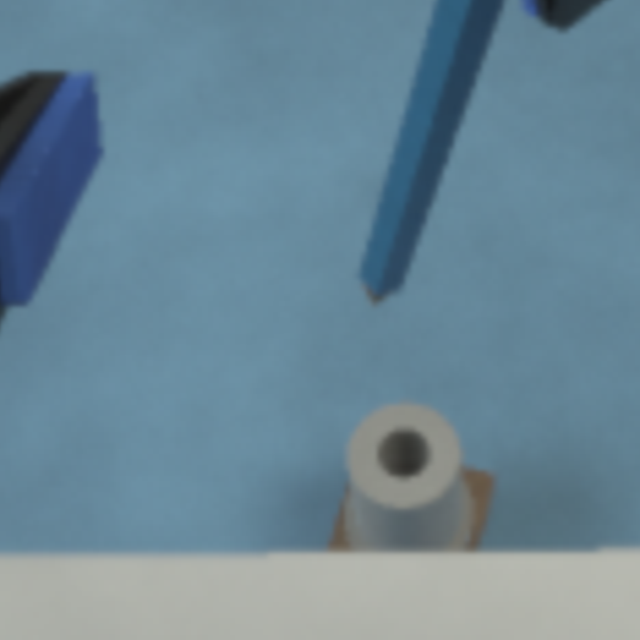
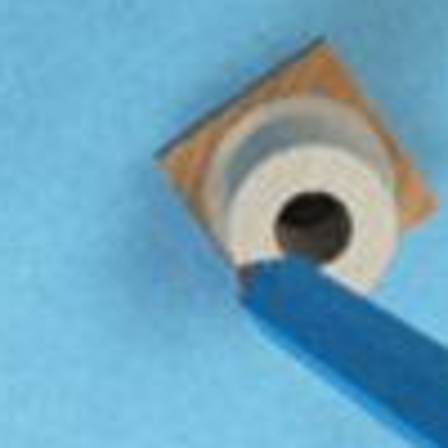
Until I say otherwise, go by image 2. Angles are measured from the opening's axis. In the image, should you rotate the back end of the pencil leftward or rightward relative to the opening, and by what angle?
Leftward, 14°
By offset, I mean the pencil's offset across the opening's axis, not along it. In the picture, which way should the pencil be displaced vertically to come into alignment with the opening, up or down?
Down
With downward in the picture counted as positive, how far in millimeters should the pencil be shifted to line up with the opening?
+3.6 mm
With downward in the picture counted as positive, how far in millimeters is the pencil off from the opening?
-3.6 mm
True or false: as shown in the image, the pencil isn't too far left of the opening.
False
